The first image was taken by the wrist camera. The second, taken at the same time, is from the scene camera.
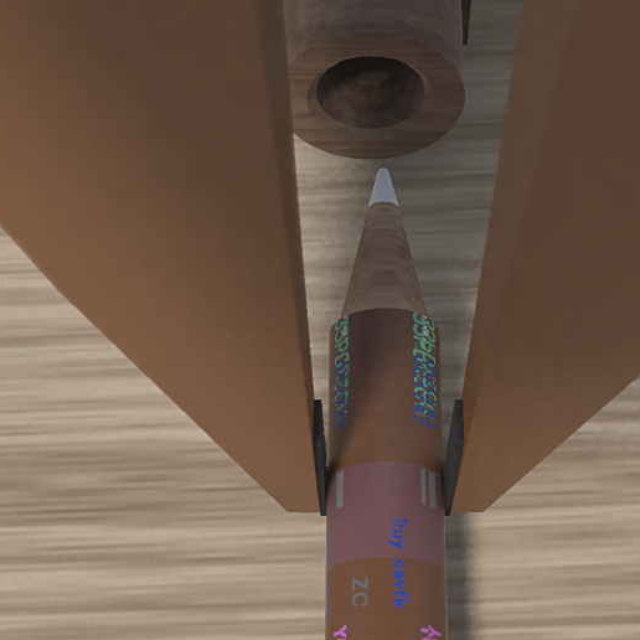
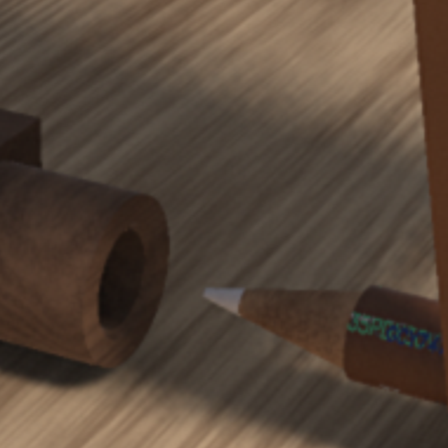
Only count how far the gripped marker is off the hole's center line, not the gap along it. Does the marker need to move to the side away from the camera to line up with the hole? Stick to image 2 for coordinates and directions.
No

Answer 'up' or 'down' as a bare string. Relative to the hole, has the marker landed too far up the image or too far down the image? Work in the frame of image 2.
up
